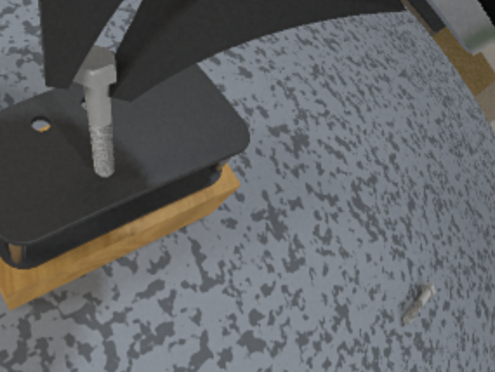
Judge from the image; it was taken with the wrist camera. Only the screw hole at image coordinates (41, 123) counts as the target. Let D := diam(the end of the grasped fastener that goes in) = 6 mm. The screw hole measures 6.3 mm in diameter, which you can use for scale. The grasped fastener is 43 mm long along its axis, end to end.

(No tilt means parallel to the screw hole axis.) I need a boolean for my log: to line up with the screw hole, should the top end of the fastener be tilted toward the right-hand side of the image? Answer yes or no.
yes
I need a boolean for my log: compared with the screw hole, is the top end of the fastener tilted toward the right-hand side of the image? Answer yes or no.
no
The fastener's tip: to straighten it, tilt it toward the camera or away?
Away, by 3°.
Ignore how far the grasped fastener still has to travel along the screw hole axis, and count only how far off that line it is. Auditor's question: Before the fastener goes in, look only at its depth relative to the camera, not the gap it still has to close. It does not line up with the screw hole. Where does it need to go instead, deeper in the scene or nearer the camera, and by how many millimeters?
Deeper in the scene, 14.9 mm
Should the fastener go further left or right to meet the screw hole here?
left
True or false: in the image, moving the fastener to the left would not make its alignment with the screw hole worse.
True
